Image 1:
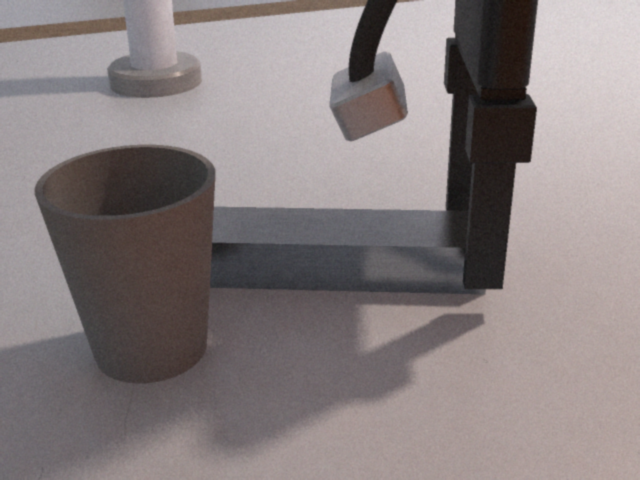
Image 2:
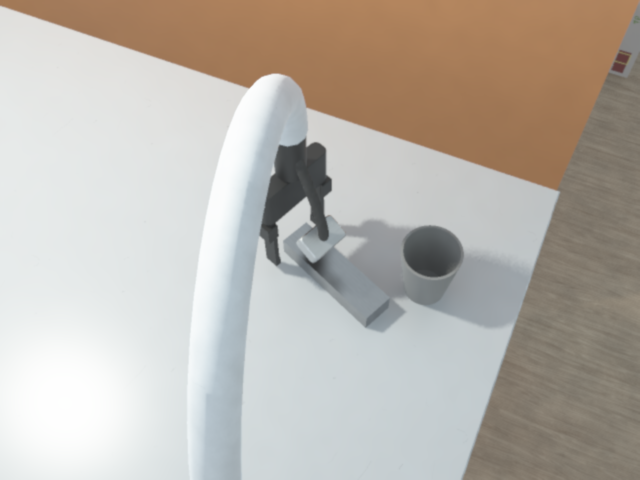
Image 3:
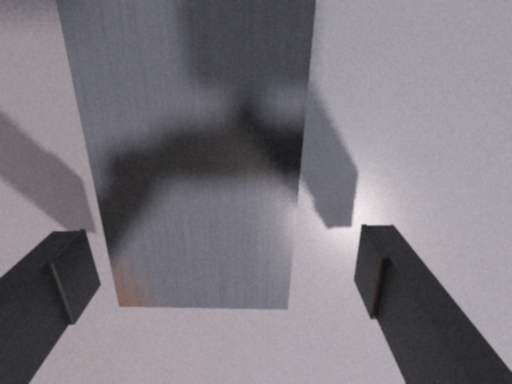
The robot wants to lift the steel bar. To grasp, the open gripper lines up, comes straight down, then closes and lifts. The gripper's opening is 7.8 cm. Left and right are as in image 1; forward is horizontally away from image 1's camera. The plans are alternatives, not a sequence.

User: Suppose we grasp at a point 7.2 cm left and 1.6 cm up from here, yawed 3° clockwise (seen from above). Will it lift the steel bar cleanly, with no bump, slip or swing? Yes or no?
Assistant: No

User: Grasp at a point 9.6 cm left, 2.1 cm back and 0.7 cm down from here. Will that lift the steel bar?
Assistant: No.

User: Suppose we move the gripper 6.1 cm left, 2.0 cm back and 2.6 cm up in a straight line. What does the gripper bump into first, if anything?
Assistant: Nothing

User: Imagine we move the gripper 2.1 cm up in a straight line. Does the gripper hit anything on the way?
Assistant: No

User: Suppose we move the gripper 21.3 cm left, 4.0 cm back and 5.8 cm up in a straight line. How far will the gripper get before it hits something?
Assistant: About 13.1 cm
